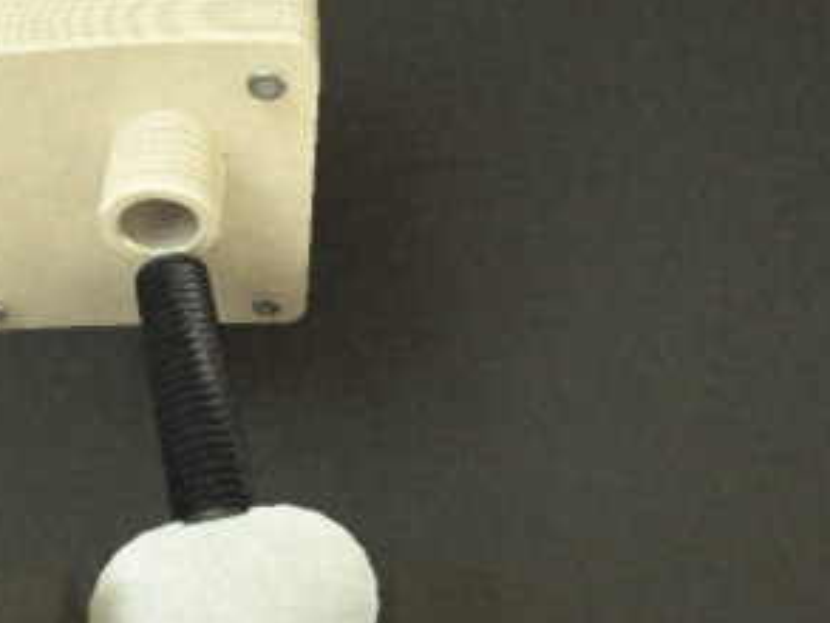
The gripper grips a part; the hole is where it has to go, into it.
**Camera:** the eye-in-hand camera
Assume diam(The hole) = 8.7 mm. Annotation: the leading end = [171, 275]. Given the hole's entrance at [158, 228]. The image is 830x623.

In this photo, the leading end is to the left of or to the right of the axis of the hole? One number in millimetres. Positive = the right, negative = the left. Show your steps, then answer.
Leading end at [171, 275], hole at [158, 228]
Gap along the axis ≈ 6.7 mm
Pushed straight in, it lands at [175, 227]
Its miss has a component of 16.4 px to the right
Scale that way ≈ 9.26 px/mm
Offset = 16.4 / 9.26 = 1.8 mm
Answer: 1.8

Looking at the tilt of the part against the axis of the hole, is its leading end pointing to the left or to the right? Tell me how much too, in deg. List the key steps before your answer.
Leading end at [171, 275]
30 mm back along its center line: [218, 531]
If it were straight, that would be at [151, 539]
The difference has a component of 65.0 px to the right
At about 11.11 px/mm, that's 65.0 / 11.11 = 5.9 mm
Its back end leans asin(5.9 / 30) = 11° that way, so its leading end points to the left
Answer: Left, 11°

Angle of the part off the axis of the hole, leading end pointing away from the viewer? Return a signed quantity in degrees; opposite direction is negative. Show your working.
If it were straight, the part would be seen about 52° from end-on
It's seen about 50° from end-on
Its back end leans 52 - 50 = 2° toward the viewer, so its leading end points away from the viewer
Answer: 2

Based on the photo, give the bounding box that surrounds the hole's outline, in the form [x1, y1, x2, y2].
[118, 201, 198, 252]
